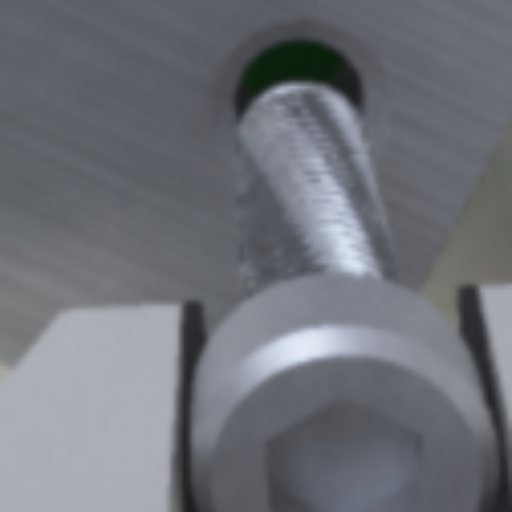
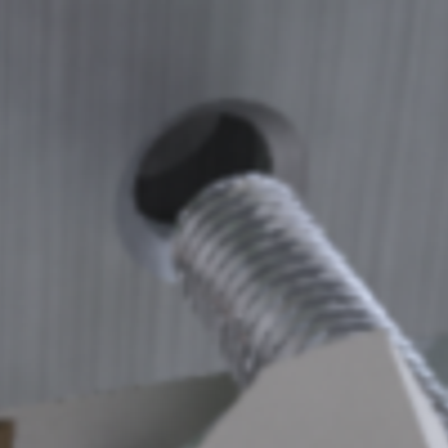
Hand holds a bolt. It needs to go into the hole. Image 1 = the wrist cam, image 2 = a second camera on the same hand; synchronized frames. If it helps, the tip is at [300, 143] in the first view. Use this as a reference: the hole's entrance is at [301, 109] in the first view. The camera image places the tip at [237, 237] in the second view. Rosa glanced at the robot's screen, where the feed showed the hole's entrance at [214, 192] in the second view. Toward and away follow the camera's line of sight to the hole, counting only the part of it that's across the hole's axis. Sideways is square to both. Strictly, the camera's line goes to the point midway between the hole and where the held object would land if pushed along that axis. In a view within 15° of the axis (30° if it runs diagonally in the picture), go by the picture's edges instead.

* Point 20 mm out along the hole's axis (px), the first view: [323, 199]
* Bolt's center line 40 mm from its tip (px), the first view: [336, 407]
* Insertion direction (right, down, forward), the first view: [0.02, -0.18, 0.98]
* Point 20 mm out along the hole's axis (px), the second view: [333, 352]
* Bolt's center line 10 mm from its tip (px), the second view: [291, 318]
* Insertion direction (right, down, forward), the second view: [-0.36, -0.42, 0.83]
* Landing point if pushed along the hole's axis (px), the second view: [203, 191]
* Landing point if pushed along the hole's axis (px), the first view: [294, 117]
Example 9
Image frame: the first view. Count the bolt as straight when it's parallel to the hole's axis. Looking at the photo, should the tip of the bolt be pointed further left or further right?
It should be pointed further left.
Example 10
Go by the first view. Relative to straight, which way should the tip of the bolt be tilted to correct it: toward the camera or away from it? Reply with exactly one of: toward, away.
away
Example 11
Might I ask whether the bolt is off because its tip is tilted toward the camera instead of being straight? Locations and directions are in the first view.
Yes
